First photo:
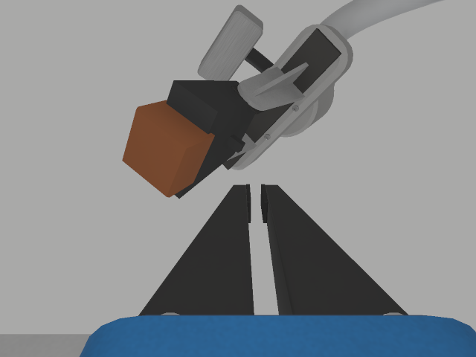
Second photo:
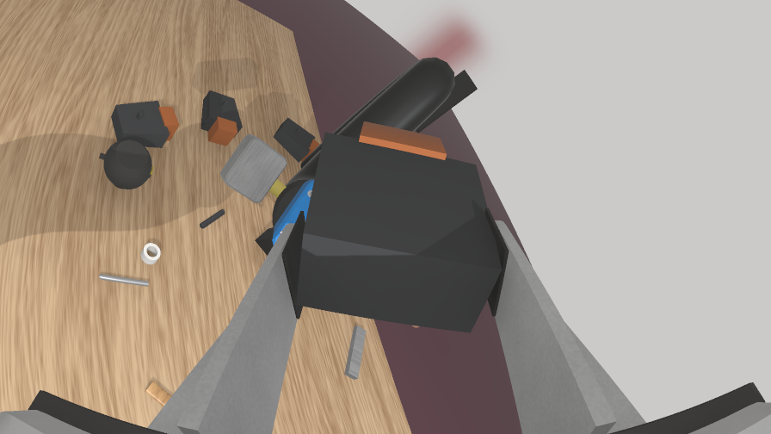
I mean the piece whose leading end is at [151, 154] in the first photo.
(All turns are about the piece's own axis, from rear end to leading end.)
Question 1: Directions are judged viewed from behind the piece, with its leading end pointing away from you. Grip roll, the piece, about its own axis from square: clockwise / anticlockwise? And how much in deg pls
clockwise, 14°

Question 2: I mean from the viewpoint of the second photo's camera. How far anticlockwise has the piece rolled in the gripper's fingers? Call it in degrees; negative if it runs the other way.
-14

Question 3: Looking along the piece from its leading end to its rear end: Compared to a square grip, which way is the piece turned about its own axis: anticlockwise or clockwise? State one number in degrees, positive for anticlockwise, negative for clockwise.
14
